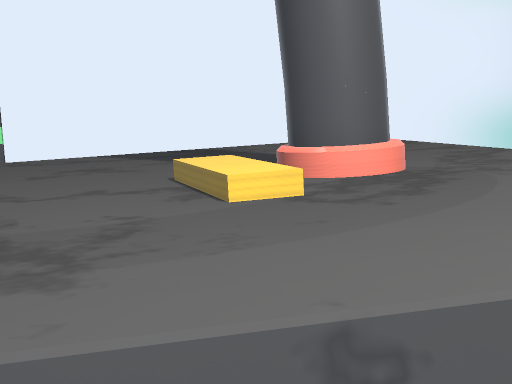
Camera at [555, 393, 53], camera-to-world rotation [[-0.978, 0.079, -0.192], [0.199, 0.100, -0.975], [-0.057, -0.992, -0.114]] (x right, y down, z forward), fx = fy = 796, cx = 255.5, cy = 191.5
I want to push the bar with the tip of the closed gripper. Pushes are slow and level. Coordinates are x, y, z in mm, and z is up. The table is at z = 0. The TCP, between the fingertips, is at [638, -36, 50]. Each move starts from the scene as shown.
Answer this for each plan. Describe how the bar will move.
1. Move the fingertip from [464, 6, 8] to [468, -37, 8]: It slides along with almost no turn.
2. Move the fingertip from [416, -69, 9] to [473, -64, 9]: It slides, and turns clockwise by about 20° (seen from above).
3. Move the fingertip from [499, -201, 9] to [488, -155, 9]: It slides along with almost no turn.
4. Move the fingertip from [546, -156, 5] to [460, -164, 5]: It slides, and turns clockwise by about 25° (seen from above).
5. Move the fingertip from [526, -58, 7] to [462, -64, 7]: It slides, and turns counterclockwise by about 25° (seen from above).
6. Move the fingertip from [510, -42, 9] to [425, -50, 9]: It slides, and turns counterclockwise by about 45° (seen from above).
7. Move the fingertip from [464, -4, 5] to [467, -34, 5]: It slides along with almost no turn.
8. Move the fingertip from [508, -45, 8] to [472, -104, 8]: It slides, and turns counterclockwise by about 10° (seen from above).
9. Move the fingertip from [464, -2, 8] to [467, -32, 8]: It slides along with almost no turn.
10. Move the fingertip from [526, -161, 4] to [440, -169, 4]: It slides, and turns clockwise by about 35° (seen from above).
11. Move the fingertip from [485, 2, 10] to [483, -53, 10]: It slides along with almost no turn.
